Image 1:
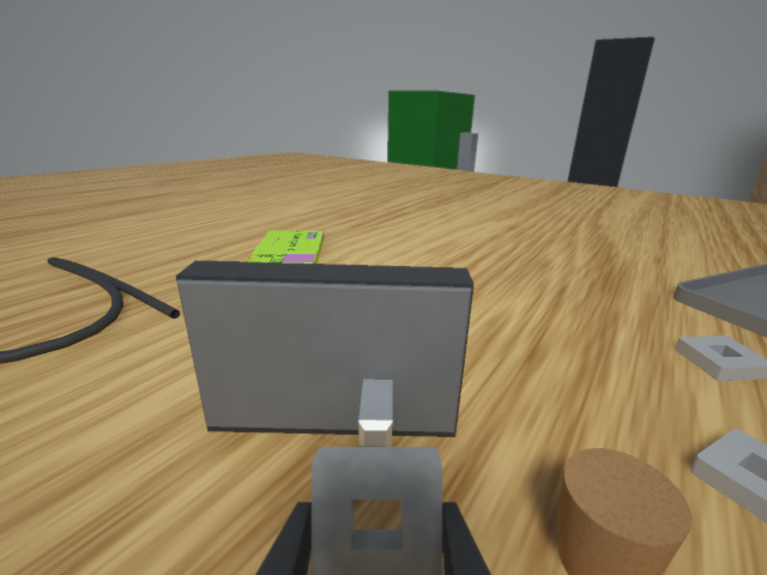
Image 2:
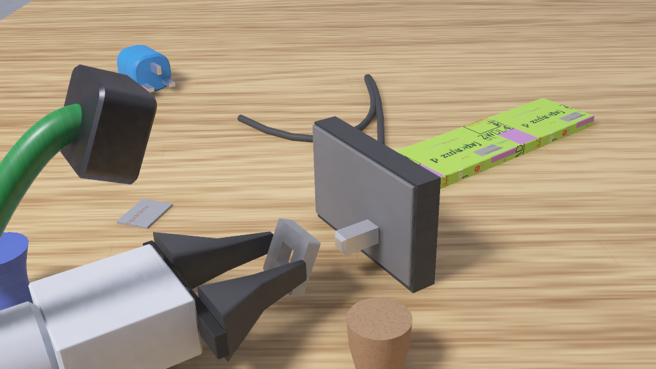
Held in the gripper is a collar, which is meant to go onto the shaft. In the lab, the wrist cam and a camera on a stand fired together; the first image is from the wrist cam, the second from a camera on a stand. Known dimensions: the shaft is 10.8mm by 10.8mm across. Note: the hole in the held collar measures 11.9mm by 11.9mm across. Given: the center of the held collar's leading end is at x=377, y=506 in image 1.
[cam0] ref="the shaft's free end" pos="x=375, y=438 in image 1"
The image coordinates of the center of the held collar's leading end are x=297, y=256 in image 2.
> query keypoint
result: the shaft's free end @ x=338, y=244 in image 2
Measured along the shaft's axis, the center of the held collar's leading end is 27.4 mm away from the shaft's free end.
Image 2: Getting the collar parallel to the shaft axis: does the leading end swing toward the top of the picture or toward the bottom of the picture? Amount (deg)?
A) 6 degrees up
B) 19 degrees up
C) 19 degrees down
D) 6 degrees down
B
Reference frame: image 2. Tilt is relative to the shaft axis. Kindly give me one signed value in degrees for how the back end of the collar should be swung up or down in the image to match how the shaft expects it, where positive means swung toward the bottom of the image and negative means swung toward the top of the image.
+19°
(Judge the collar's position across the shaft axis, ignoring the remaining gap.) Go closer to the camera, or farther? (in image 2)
Farther.
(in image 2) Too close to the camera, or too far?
Too close.
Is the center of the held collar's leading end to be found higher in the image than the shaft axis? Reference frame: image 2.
Yes
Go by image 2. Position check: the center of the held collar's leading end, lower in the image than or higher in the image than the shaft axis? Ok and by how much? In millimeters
1 mm higher
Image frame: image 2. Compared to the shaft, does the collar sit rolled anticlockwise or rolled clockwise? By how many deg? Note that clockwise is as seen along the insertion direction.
2 degrees anticlockwise
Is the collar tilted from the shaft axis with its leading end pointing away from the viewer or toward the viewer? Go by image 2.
Away
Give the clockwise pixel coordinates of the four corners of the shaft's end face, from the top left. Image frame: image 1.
x=364, y=429, x=385, y=430, x=385, y=446, x=364, y=445
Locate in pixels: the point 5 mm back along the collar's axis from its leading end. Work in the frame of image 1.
x=377, y=517
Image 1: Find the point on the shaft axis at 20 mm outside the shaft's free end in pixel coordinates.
x=372, y=490
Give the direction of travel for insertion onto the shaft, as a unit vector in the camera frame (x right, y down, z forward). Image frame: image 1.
[0.00, -0.42, 0.91]
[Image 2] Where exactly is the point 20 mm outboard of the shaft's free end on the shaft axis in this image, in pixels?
x=307, y=255
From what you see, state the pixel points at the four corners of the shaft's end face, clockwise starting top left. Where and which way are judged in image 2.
x=334, y=236, x=341, y=241, x=341, y=252, x=335, y=246
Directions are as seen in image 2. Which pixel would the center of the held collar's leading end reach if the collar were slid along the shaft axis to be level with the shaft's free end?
x=339, y=240
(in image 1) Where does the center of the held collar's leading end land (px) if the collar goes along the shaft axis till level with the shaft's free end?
x=380, y=430
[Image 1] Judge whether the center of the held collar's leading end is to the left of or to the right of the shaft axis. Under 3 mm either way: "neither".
neither
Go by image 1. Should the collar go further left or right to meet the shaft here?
left
